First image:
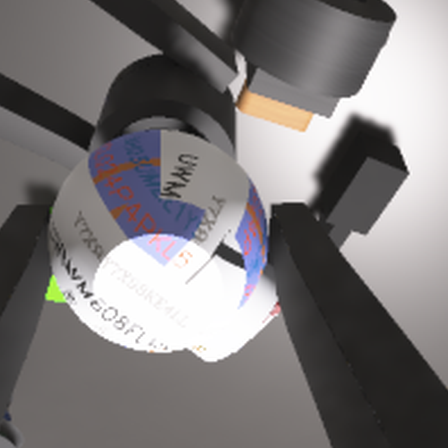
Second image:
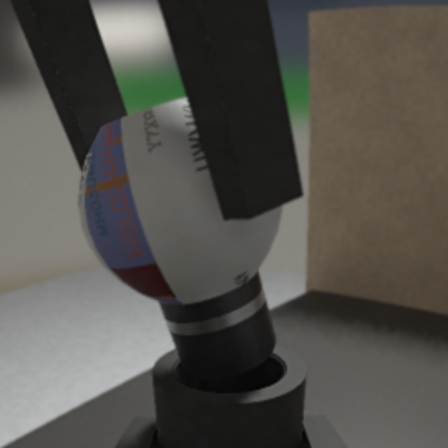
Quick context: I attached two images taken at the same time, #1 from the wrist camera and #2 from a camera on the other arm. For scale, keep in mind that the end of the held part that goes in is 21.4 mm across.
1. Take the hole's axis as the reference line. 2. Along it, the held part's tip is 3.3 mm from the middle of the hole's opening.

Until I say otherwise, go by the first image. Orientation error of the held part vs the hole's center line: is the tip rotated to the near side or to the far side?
far side
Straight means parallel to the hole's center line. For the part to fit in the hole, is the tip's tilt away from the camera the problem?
Yes
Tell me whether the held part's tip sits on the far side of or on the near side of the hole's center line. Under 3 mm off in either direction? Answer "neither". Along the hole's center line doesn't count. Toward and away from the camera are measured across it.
neither
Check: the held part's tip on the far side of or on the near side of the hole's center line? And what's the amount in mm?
near side, 0.1 mm
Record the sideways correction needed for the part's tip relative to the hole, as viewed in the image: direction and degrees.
Right, 3°
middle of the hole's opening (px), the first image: (161, 164)
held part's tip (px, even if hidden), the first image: (158, 172)
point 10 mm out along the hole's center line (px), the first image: (157, 190)
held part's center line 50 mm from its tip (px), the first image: (158, 282)
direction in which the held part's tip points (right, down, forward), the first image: [0.02, -0.35, 0.94]
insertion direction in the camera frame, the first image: [0.11, -0.58, 0.81]
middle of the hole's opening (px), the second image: (229, 366)
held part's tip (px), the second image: (229, 353)
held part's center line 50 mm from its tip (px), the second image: (157, 126)
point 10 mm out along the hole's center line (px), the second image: (228, 323)
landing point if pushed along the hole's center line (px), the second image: (229, 367)
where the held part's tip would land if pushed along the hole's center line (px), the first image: (159, 164)
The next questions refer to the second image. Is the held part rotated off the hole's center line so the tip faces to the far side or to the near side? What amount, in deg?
far side, 5°
